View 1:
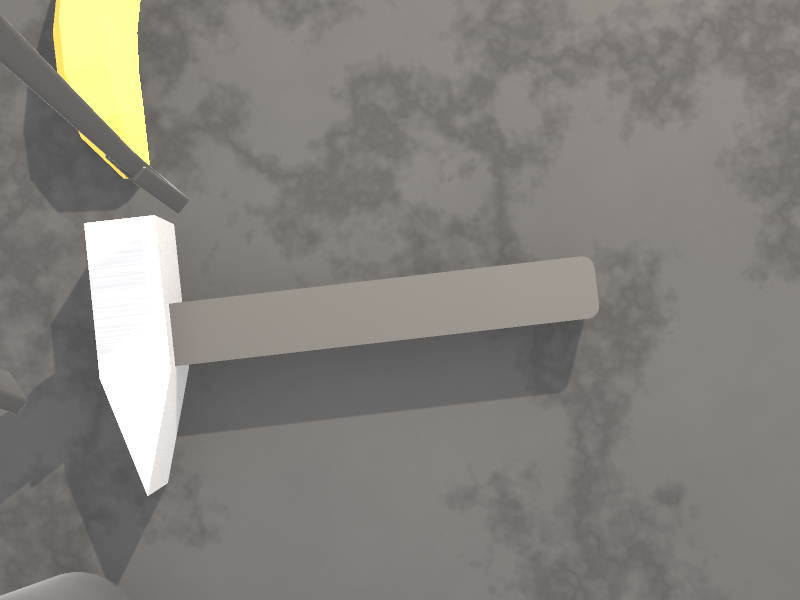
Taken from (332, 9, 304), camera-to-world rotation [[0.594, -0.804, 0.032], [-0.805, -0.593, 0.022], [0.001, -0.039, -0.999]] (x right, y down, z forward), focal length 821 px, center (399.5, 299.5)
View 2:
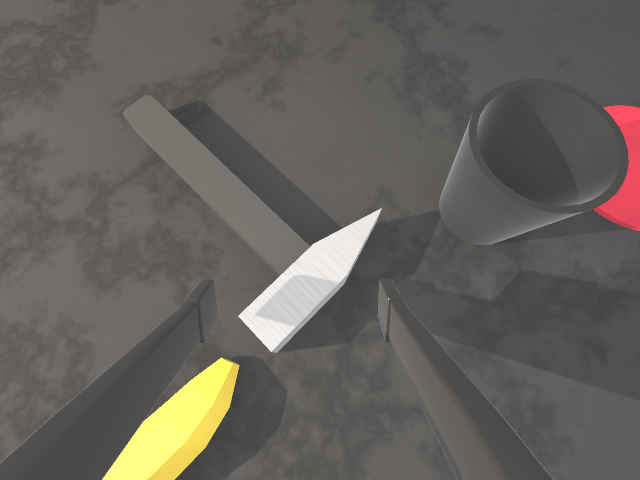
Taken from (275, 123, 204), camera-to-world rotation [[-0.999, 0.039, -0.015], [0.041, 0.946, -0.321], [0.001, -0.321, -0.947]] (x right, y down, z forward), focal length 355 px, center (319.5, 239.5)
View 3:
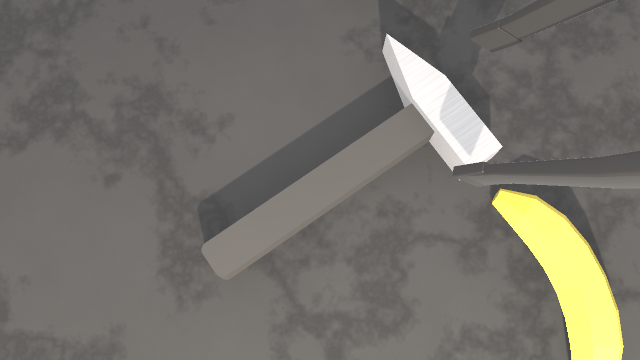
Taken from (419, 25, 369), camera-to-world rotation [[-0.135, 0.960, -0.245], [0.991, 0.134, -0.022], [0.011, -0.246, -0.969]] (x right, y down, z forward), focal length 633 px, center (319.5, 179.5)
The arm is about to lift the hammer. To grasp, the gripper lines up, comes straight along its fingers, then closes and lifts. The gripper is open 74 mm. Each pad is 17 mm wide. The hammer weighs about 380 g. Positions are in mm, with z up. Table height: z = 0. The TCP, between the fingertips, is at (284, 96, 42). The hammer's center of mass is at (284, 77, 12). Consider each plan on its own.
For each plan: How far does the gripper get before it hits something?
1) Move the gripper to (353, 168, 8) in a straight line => About 74 mm
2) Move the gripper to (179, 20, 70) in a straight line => About 57 mm
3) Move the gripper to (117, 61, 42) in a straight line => About 131 mm
